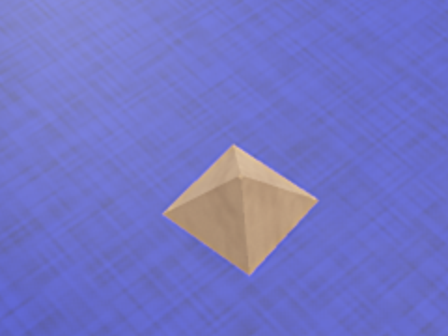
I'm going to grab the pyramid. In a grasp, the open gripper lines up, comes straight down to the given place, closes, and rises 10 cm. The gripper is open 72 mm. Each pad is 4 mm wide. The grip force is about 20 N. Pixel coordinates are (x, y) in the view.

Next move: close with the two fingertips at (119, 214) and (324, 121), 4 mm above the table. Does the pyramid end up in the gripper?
No.
